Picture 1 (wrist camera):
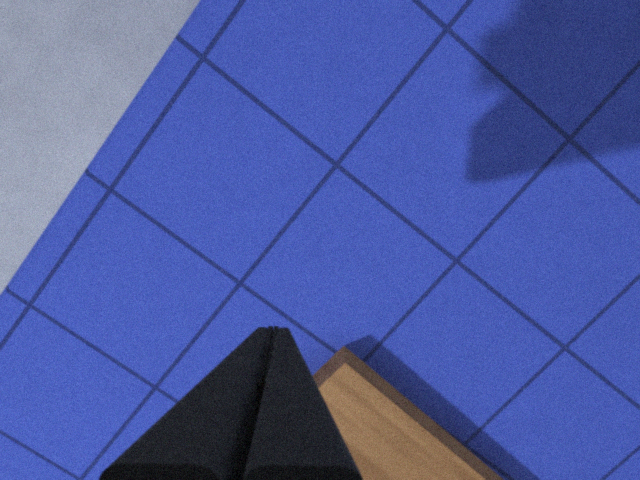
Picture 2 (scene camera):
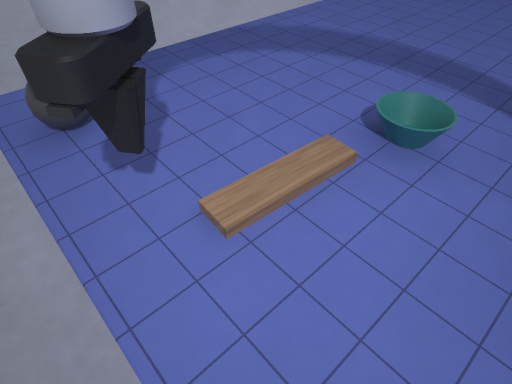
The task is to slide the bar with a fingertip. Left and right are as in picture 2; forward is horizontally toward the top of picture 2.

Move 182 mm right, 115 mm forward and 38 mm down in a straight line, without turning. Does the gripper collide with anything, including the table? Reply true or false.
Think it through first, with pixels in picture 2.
Path of the gripper's tip: [131, 150] to [338, 114]
Height above the table: 79 mm to 42 mm
Nothing is in the way.
Answer: false
